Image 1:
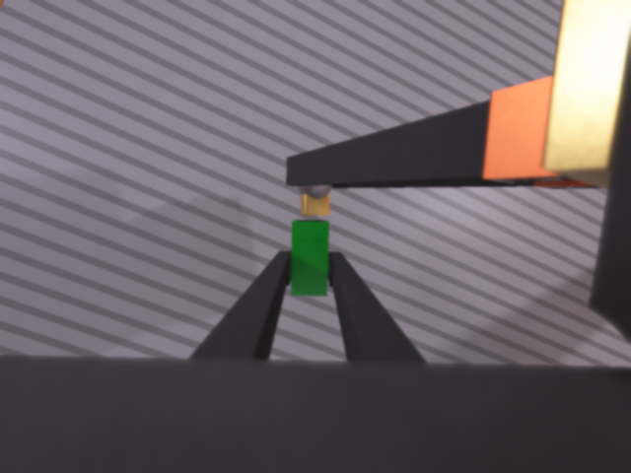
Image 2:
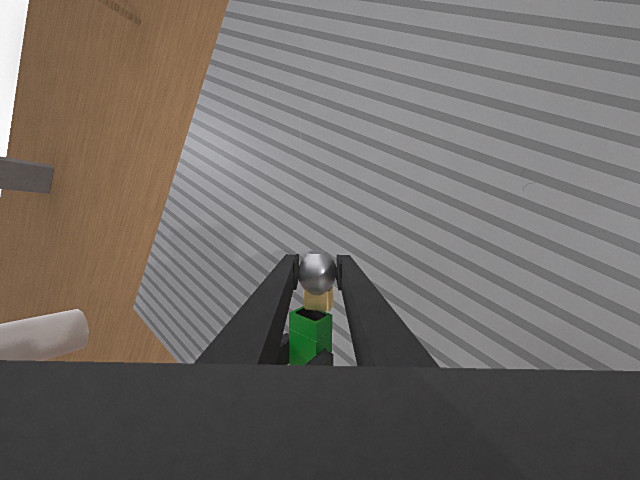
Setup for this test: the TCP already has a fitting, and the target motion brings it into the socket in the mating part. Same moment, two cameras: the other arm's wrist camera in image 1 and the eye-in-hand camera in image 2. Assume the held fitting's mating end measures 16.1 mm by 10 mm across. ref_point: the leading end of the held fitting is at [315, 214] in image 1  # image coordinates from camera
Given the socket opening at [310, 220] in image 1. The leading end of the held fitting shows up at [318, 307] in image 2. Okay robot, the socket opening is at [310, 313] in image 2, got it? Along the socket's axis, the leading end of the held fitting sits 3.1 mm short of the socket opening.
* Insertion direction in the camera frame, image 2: [-0.01, 0.98, 0.19]

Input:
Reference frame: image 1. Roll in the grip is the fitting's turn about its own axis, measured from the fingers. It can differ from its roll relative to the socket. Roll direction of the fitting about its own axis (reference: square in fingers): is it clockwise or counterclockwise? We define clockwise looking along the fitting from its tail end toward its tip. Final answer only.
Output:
Clockwise

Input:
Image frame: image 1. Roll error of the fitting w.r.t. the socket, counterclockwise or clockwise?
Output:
Counterclockwise
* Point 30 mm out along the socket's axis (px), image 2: [311, 264]

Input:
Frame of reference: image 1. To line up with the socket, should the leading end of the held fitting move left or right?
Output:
Left

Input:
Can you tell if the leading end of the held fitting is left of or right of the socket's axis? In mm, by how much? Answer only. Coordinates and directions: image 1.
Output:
Right, 2.5 mm
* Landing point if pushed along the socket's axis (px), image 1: [315, 220]
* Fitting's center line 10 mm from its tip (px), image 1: [314, 198]
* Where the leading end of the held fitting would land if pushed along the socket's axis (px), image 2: [318, 312]
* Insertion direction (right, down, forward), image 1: [-0.02, 0.99, 0.13]
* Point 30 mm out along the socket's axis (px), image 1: [312, 167]
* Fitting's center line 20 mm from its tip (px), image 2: [317, 274]

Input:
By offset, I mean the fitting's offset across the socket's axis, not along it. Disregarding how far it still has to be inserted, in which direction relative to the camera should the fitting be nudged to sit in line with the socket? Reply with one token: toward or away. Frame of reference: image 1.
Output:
toward

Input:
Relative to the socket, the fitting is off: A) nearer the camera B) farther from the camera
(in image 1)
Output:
B

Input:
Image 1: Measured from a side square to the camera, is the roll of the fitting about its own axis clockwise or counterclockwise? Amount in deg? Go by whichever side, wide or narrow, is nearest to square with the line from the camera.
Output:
Counterclockwise, 20°

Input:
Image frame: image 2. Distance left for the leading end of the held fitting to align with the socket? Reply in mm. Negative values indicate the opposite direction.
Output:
4.8

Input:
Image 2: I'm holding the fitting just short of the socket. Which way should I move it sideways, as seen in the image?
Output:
Left.

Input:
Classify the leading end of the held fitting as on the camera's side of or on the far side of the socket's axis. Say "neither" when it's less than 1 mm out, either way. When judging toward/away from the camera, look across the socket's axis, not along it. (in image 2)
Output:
Far side
